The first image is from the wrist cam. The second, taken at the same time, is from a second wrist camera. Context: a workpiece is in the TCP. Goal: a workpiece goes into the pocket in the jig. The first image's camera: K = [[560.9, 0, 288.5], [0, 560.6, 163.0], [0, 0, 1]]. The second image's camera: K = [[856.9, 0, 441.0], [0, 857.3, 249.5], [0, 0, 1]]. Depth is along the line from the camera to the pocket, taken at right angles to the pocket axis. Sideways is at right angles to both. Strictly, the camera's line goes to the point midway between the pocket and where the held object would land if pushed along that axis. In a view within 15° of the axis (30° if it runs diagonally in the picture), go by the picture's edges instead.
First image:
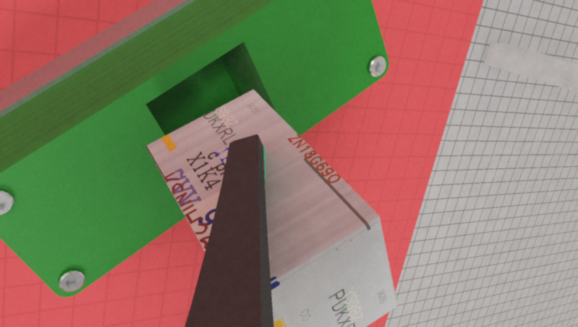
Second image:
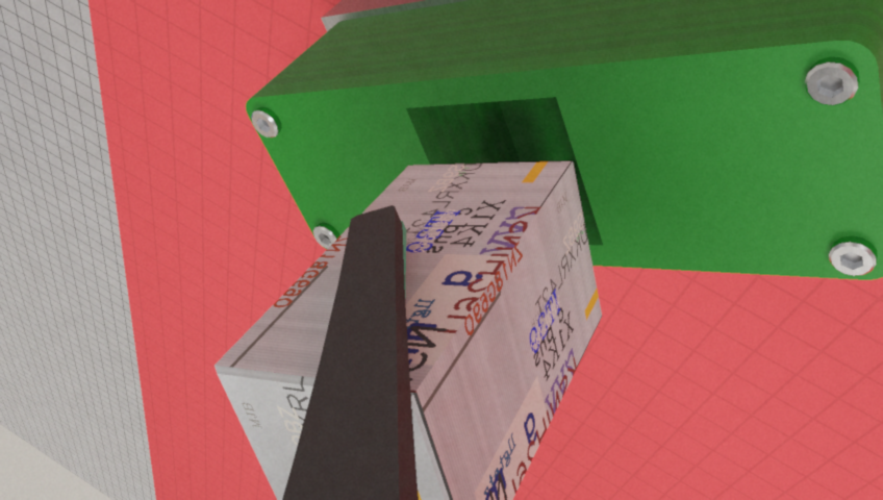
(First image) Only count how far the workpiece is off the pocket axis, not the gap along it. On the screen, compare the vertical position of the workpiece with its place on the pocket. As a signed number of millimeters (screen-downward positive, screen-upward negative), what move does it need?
-8.5 mm
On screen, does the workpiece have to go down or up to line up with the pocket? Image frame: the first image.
Up
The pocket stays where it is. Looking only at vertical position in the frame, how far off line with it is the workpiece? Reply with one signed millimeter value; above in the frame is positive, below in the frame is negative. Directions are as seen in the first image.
-8.5 mm
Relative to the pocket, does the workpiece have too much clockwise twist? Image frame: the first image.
Yes.
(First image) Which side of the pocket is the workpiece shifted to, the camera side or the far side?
The camera side, 3.2 mm.
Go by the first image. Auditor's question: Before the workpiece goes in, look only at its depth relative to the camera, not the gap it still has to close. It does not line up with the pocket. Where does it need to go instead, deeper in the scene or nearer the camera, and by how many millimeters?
Deeper in the scene, 3.2 mm
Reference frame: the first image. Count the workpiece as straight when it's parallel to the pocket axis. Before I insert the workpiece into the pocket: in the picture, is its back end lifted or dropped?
Dropped
